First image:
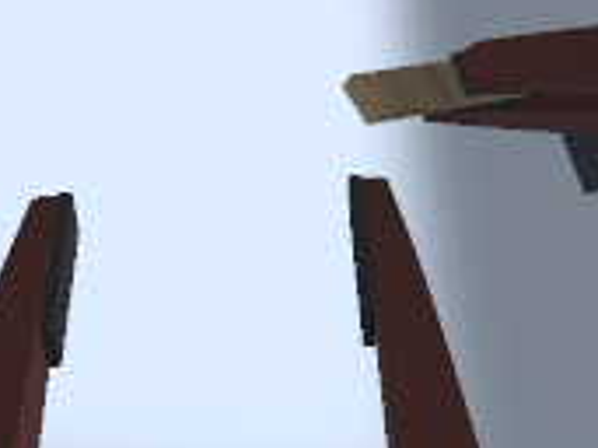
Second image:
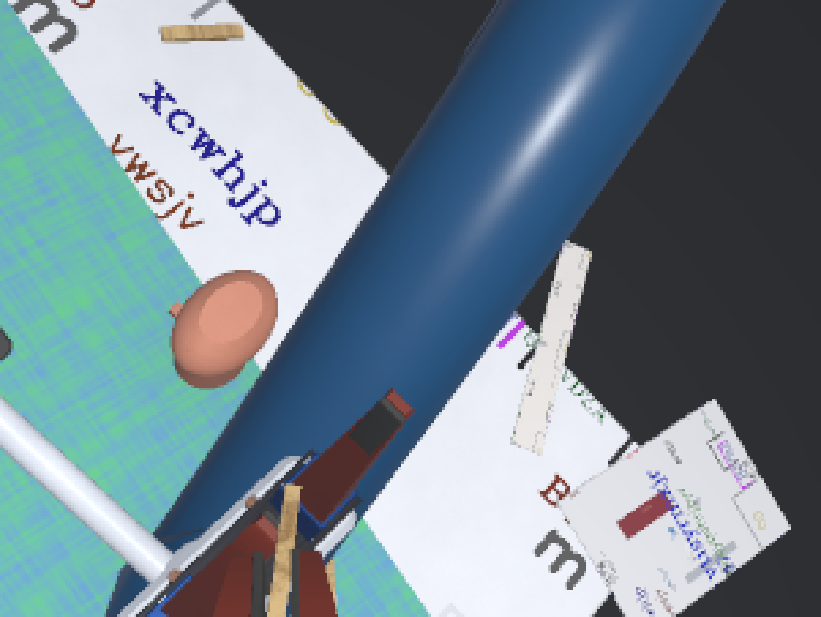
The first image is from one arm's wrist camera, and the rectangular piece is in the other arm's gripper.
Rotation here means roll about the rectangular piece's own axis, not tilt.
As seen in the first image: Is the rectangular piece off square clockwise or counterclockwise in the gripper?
Counterclockwise

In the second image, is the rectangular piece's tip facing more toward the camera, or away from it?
Away

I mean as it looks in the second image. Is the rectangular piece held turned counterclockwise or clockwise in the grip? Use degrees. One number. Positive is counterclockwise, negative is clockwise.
-12.8
